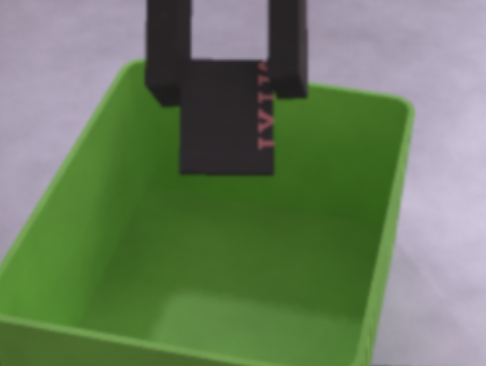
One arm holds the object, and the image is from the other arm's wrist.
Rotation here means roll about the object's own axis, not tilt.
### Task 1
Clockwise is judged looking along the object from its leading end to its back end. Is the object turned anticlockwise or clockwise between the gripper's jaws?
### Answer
clockwise
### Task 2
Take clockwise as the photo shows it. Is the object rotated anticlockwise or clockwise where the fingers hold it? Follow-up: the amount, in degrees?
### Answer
12° clockwise
